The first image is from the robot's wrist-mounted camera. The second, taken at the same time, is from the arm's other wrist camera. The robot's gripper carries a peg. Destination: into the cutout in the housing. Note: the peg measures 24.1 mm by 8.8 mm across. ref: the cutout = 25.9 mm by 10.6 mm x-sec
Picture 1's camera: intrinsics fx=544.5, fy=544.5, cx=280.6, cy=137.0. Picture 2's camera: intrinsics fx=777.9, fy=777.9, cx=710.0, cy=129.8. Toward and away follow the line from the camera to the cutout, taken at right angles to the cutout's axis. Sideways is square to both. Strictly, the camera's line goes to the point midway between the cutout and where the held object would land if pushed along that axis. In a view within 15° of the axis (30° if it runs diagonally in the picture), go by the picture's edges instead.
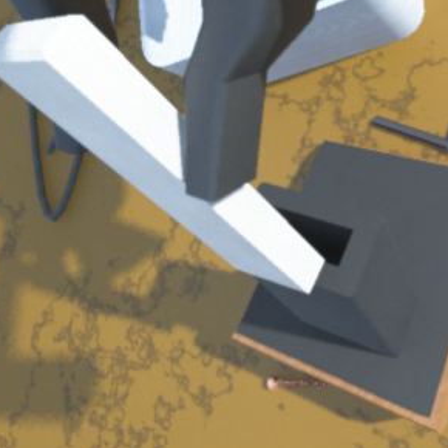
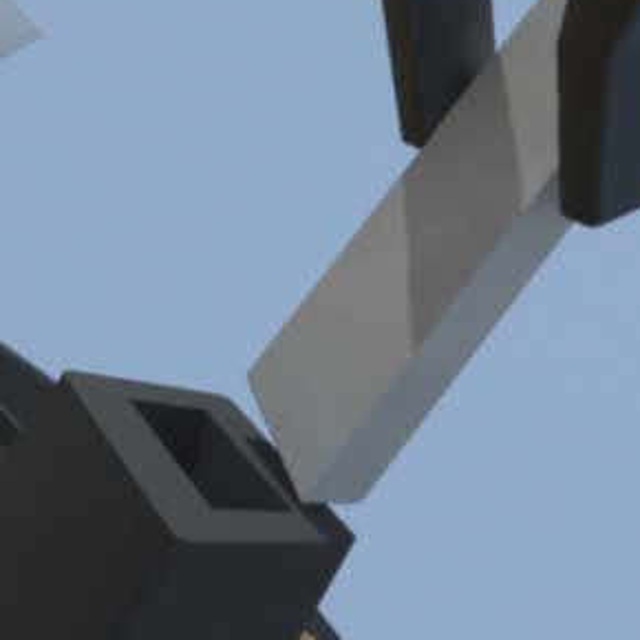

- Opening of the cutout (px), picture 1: (302, 234)
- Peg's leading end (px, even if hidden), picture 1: (281, 267)
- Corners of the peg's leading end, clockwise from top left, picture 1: (256, 247), (320, 265), (309, 289), (245, 268)
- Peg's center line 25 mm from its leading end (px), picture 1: (225, 217)
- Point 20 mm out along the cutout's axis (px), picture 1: (276, 200)
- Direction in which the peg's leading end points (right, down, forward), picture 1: [0.49, 0.59, 0.63]
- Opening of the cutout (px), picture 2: (208, 453)
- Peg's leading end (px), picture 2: (295, 444)
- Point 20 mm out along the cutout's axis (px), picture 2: (300, 306)
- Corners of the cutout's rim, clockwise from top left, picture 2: (127, 398), (205, 409), (294, 512), (211, 509)
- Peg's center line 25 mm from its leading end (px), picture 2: (410, 294)
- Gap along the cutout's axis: 2.6 mm
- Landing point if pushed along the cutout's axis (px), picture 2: (284, 462)
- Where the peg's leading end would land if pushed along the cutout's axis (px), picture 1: (284, 270)
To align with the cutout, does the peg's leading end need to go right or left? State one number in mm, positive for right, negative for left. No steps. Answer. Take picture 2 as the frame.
-8.6
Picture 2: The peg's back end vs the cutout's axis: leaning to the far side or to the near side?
Near side
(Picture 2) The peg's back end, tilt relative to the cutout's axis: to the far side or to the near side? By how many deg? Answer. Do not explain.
11° to the near side
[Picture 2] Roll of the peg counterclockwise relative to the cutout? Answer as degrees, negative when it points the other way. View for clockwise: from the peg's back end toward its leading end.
-1
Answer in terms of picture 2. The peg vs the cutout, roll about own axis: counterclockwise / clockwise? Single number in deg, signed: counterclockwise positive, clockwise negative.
-1
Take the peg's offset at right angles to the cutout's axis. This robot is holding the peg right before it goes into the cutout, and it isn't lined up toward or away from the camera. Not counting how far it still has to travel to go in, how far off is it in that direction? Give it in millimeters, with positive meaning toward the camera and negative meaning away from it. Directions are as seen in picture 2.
-6.3 mm
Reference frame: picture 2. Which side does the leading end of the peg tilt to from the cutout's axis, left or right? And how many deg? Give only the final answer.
6° left
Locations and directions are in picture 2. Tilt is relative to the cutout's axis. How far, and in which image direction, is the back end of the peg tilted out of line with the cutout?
6° to the right
